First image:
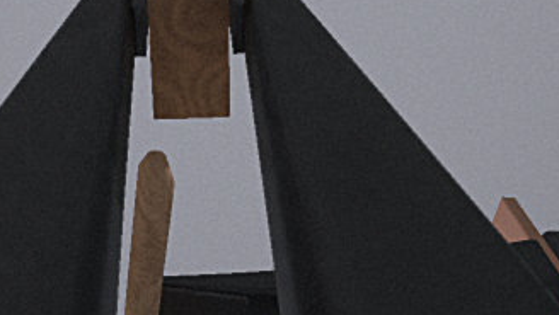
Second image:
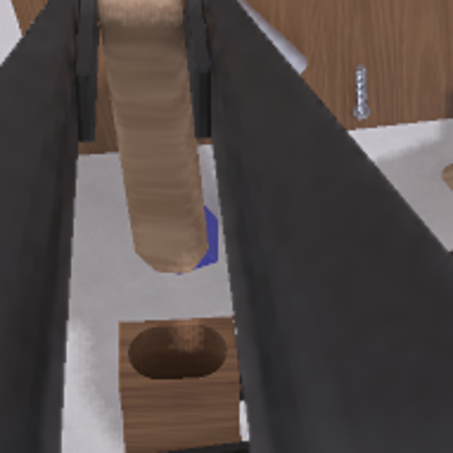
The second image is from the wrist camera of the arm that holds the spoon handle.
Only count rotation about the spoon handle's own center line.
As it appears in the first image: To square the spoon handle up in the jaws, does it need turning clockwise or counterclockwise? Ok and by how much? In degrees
clockwise, 14 degrees
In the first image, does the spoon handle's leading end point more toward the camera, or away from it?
toward
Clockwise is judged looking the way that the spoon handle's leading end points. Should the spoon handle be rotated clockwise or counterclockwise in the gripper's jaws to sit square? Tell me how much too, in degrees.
counterclockwise, 14 degrees
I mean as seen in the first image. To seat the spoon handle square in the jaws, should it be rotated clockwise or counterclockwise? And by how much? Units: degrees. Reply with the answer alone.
clockwise, 14 degrees
